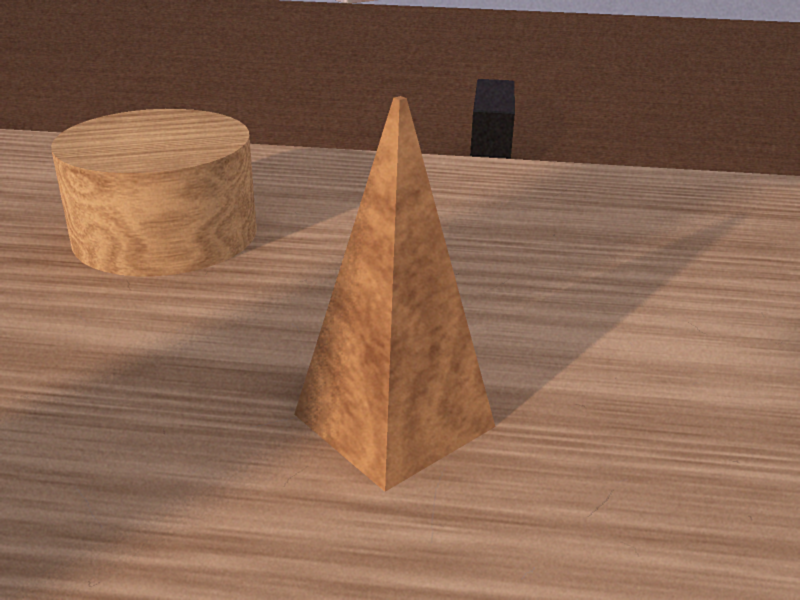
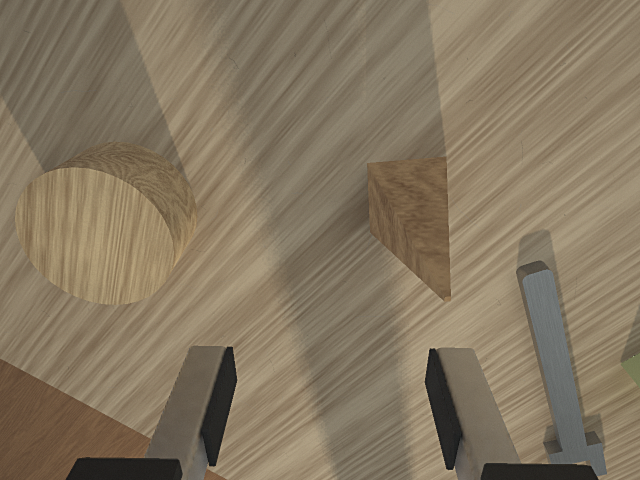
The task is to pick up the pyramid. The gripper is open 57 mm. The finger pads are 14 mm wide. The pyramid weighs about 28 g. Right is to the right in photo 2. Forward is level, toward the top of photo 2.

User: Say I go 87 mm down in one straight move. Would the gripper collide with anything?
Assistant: Yes
